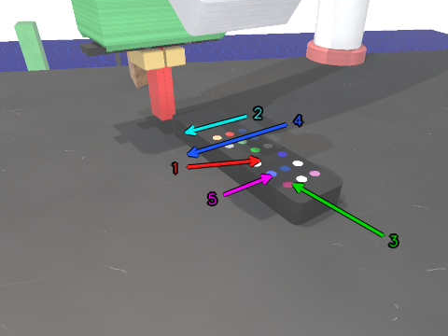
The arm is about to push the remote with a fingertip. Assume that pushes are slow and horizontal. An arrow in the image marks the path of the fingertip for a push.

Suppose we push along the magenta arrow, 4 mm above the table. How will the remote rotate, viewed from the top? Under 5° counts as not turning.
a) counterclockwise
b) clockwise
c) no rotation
a
